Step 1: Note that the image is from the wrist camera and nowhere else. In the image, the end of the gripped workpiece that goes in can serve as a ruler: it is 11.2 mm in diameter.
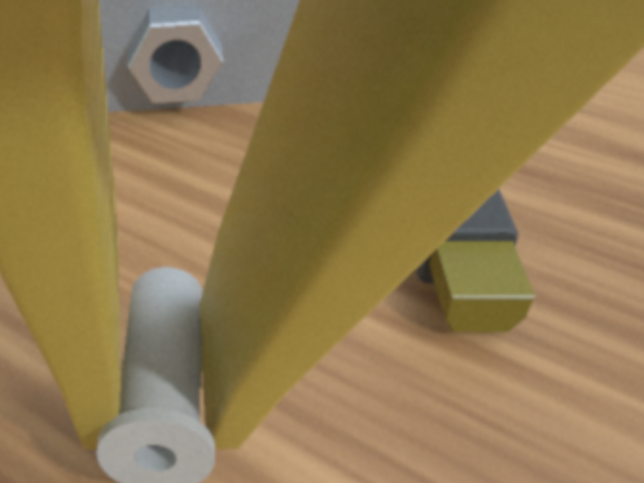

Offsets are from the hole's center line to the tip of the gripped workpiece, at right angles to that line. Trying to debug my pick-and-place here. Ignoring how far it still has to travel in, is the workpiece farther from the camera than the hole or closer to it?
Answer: Closer

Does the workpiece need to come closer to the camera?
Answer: No.

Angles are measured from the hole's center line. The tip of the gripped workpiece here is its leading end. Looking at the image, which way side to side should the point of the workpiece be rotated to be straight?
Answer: Left

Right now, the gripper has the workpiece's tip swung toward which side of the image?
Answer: Right

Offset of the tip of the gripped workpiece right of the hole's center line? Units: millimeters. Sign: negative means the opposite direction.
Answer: -3.9

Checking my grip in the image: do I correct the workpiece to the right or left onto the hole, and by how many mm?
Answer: Right, 3.9 mm

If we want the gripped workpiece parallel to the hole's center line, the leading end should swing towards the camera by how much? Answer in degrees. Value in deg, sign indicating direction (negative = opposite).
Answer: 1
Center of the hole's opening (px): (175, 64)
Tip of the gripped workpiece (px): (166, 295)
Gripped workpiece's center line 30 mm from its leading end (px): (155, 447)
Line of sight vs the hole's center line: 26°
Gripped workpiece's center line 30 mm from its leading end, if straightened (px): (172, 449)
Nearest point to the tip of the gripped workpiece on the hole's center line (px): (192, 300)
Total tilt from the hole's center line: 4°
